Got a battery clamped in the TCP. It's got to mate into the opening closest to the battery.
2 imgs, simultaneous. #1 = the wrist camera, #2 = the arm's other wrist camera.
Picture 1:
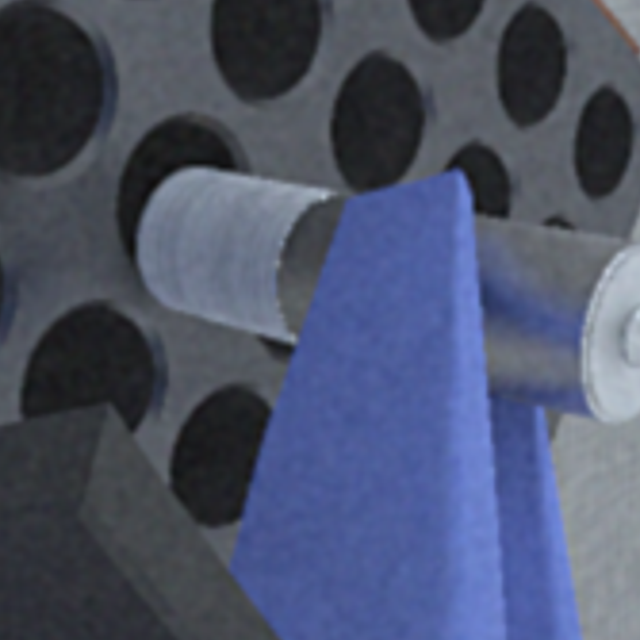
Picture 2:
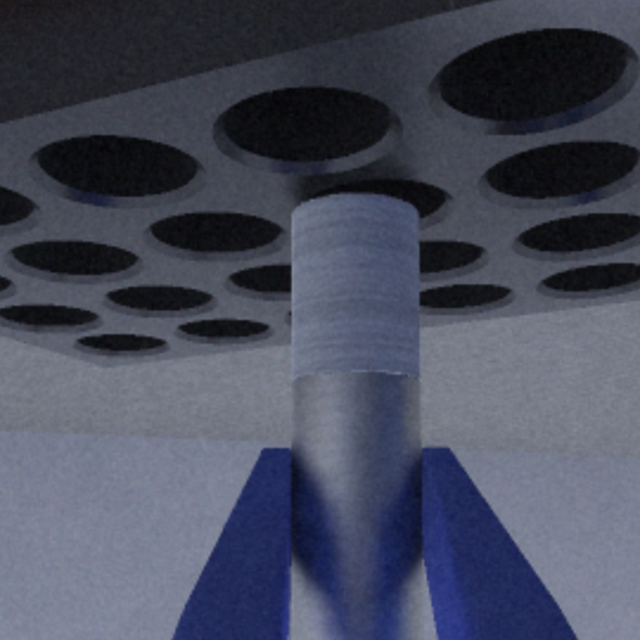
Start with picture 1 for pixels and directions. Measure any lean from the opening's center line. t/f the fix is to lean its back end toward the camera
true

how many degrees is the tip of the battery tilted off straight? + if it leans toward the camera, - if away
+2°

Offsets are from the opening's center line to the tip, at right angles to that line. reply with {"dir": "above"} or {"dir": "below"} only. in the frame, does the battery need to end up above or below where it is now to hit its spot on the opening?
{"dir": "above"}
